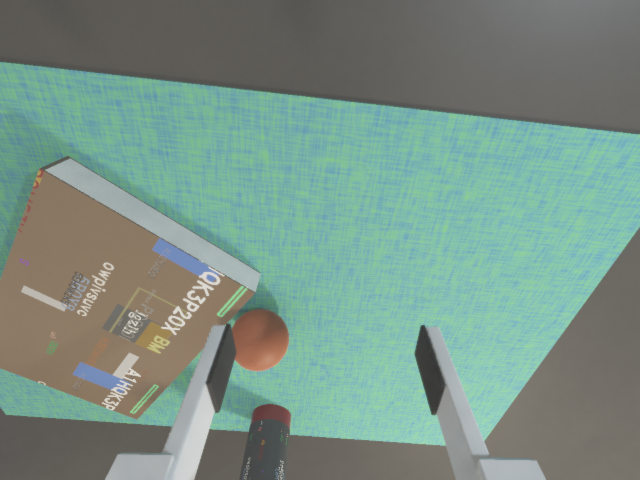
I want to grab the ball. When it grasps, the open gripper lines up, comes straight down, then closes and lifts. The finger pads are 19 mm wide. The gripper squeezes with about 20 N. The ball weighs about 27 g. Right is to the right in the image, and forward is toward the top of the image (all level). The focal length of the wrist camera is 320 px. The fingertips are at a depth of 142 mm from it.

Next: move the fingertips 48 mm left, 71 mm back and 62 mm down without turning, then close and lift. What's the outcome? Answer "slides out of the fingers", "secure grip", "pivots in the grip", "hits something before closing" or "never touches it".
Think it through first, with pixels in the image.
Open fingertips: (202, 337) and (314, 338)
Their height above the table: 27 mm
Way in: clear.
The fingers overlap it by 18 mm from their tips.
Width at the pads: 42 mm
Once gripped, the pads press on it about 10° from head-on.
Weight: about 27 g
Center of mass: (259, 339), 6 mm horizontally from the middle of where it's gripped
The pads can hold that.
Answer: secure grip

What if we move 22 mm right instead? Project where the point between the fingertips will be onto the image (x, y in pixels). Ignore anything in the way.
(374, 339)

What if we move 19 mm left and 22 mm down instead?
(288, 303)

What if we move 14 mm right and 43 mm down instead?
(349, 277)

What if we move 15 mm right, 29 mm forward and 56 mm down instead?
(353, 220)

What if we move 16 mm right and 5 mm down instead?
(359, 331)

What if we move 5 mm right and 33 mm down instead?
(334, 289)

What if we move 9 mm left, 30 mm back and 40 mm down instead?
(308, 319)

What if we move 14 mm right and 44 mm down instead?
(350, 277)
